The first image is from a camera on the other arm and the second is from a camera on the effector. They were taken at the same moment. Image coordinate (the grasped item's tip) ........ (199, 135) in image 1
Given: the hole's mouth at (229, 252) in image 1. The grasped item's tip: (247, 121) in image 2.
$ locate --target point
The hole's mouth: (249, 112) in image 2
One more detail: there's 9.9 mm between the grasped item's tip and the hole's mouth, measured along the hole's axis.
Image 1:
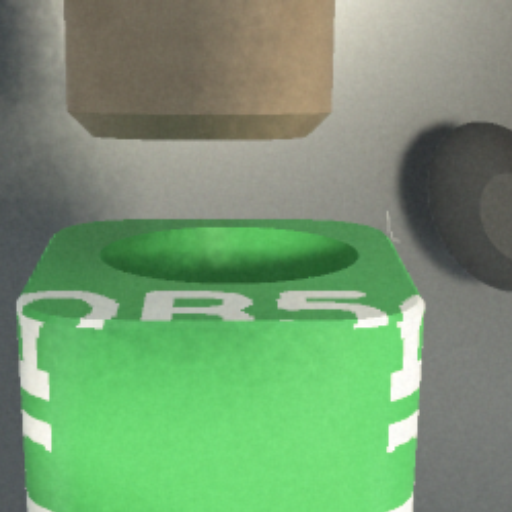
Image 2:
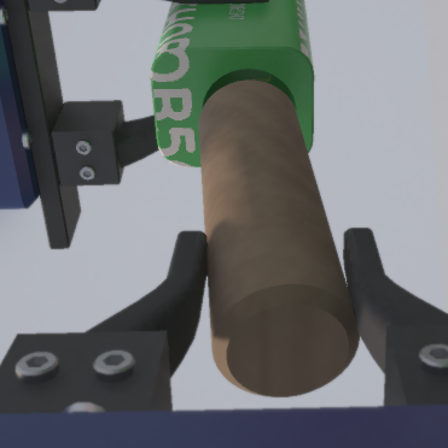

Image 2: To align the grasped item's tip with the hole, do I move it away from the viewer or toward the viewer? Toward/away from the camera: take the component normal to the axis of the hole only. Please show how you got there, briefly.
Image 2: leading end at (247, 121), hole at (249, 112)
Image 1: leading end at (199, 135), hole at (229, 252)
Let g be the gap along the axis, d the offset away from image 2's camera, and s the offset to the right in image 2
s ≈ -0.3 mm
In image 2 it looks 2.0 mm out along the axis: 0.43 g + 0.9 d = 2.0
In image 1 it looks 9.6 mm out along the axis: 0.98 g - 0.01 d + 0.22 s = 9.6
Solving: g = 9.8 mm, d = -2.5 mm
Answer: Away
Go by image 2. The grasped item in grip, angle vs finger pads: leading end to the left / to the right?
Left
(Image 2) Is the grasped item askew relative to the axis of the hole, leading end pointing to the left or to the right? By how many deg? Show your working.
Leading end at (247, 121)
50 mm back along its center line: (270, 251)
If it were straight, that would be at (242, 251)
The difference has a component of 28.2 px to the right
At about 5.86 px/mm, that's 28.2 / 5.86 = 4.8 mm
Its tail end leans asin(4.8 / 50) = 6° that way, so its leading end points to the left
Answer: 6° left
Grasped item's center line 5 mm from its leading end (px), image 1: (199, 73)
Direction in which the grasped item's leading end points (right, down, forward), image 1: [0.00, 0.96, 0.29]
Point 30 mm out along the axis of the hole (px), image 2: (246, 176)
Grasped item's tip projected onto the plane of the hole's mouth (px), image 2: (248, 103)
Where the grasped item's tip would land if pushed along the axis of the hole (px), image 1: (199, 253)
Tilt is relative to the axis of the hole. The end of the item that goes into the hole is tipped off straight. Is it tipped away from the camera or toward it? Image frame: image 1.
toward
